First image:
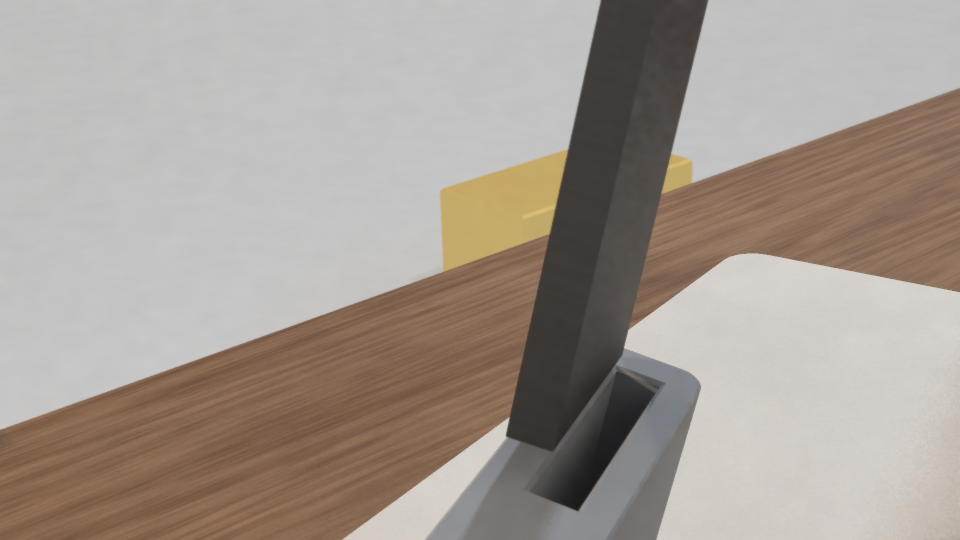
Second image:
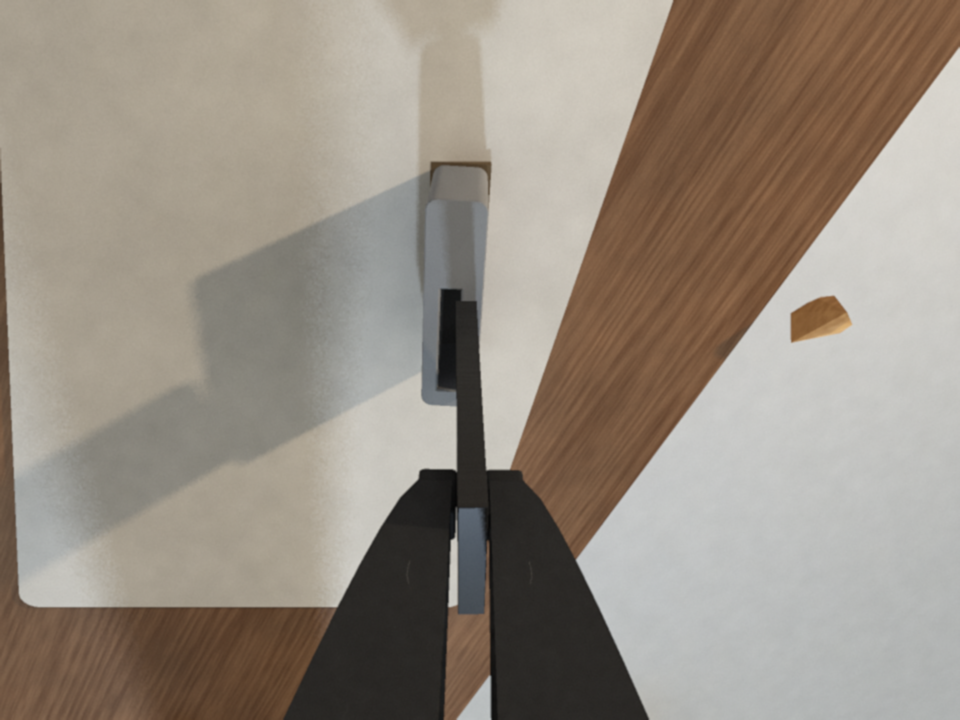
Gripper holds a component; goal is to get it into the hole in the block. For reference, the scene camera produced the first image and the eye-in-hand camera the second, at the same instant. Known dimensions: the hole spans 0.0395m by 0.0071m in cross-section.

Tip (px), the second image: [465, 350]
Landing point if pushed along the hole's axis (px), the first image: [562, 415]
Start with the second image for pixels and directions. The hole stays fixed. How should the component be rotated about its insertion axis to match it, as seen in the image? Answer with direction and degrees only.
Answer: clockwise 2.4 degrees
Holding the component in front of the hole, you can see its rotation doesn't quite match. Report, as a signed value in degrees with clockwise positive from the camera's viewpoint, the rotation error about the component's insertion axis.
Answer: -2.4 degrees
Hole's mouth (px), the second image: [448, 342]
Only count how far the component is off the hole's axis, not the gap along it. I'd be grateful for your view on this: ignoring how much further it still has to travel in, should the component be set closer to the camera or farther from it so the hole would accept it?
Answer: closer
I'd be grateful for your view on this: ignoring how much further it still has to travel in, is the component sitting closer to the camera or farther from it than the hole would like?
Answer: farther
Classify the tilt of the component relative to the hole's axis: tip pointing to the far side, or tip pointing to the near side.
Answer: Near side
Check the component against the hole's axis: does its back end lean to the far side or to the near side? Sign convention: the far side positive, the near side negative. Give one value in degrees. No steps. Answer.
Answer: 5.9
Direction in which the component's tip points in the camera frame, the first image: [-0.19, 0.92, 0.35]
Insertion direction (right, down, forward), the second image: [0.00, -0.49, 0.87]
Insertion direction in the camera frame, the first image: [-0.19, 0.87, 0.45]
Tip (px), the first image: [567, 393]
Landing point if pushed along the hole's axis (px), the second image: [466, 345]
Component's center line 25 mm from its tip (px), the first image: [605, 233]
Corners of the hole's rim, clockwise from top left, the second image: [440, 289], [461, 290], [456, 390], [436, 389]
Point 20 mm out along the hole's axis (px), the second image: [446, 370]
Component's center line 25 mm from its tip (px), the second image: [467, 394]
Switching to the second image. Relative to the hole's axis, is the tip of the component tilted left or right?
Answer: Left
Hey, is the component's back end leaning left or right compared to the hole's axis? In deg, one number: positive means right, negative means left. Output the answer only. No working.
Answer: 2.4
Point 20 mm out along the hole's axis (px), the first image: [631, 312]
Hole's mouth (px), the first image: [599, 432]
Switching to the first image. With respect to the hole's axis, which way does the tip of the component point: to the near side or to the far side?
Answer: Near side
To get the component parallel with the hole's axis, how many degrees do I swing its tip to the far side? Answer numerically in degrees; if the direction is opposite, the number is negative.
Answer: 6.3
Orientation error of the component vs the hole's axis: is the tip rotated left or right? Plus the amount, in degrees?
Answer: 1.1° right
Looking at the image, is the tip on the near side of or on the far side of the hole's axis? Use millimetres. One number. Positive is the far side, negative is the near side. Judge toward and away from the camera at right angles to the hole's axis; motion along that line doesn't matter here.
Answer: 2.0
